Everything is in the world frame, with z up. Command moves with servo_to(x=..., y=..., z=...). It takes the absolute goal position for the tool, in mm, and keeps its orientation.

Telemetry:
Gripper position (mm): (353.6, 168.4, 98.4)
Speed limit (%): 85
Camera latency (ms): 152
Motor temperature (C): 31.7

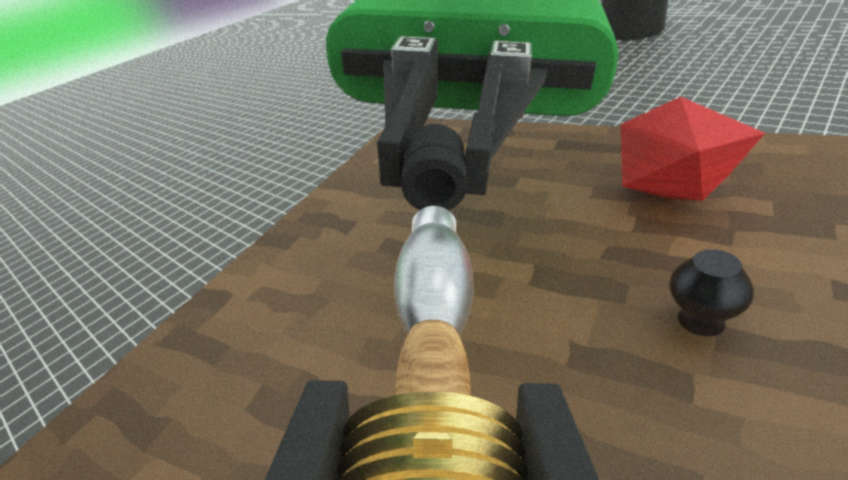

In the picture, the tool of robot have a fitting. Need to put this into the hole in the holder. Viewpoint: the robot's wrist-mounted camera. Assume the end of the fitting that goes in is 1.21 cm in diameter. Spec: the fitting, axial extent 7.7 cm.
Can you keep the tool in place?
servo_to(x=353.6, y=168.4, z=98.4)
